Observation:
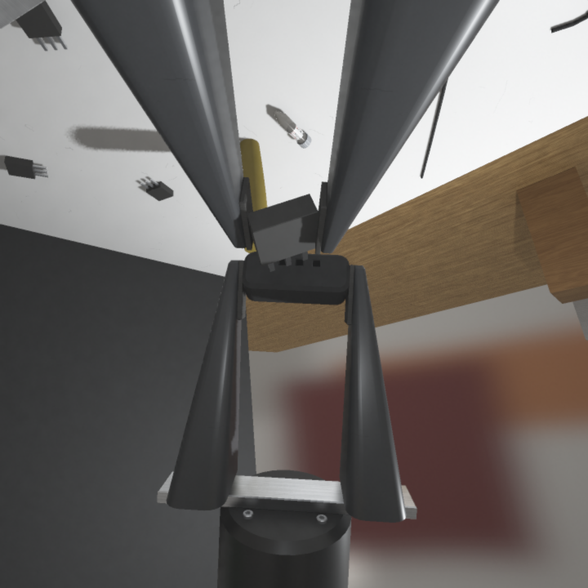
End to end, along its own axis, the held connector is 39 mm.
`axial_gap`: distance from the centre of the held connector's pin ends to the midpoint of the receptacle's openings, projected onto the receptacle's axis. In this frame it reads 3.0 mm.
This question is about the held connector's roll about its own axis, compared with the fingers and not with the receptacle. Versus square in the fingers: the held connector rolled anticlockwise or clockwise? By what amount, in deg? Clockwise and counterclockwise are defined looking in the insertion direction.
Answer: anticlockwise, 23°
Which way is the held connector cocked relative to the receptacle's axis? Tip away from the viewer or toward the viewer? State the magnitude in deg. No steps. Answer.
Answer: away, 2°
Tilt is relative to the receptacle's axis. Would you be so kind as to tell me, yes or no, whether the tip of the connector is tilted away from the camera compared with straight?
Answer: Yes
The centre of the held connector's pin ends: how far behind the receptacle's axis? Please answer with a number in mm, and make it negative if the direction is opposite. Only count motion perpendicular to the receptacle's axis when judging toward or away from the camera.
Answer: -2.4
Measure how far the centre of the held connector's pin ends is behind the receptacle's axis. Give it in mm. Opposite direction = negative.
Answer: -2.4
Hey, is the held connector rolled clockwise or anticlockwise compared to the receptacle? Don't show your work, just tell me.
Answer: anticlockwise
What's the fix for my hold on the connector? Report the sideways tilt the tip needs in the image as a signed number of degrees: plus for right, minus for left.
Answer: -2°
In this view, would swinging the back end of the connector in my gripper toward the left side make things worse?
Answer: Yes
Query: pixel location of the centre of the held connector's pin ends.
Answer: (288, 263)
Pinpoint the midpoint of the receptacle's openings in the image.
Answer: (299, 262)
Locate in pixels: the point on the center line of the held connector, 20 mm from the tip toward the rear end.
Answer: (285, 240)
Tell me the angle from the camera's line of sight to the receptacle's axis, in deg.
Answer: 31°
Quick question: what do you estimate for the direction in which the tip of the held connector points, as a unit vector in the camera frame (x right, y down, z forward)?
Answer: [0.04, 0.40, 0.92]
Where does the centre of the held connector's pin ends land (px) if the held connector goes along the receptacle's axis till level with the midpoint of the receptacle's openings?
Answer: (288, 266)
